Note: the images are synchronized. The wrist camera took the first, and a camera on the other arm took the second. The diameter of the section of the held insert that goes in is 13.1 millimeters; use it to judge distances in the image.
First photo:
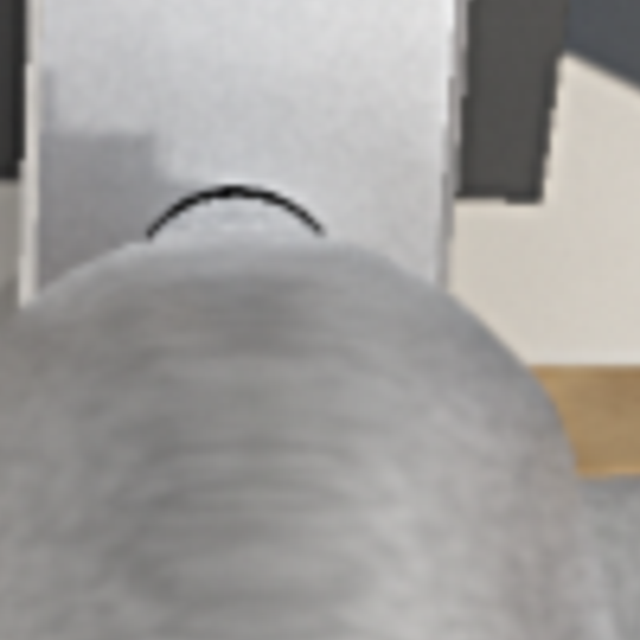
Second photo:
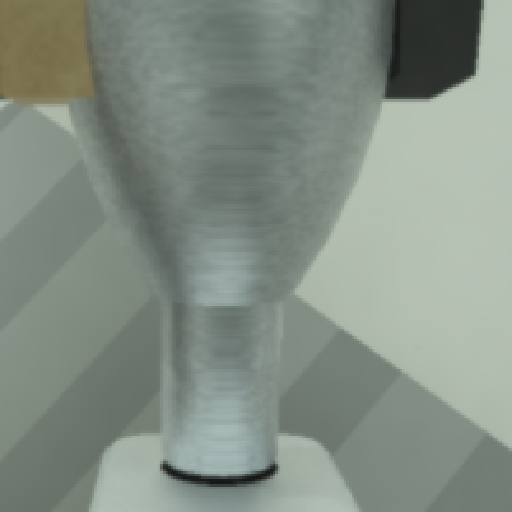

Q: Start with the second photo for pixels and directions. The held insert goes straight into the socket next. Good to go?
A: Yes. It's lined up and straight, so slide it straight in.
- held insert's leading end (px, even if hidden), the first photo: [236, 293]
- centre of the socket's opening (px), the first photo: [236, 287]
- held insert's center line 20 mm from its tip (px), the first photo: [239, 411]
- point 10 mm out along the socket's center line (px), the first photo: [237, 343]
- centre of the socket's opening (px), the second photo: [219, 466]
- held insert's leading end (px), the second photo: [219, 457]
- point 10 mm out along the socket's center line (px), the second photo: [220, 381]
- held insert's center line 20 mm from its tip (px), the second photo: [221, 282]
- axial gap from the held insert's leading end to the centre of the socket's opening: 0.0011 m
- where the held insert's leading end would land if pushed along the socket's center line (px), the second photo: [219, 466]
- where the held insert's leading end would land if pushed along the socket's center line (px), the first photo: [236, 287]
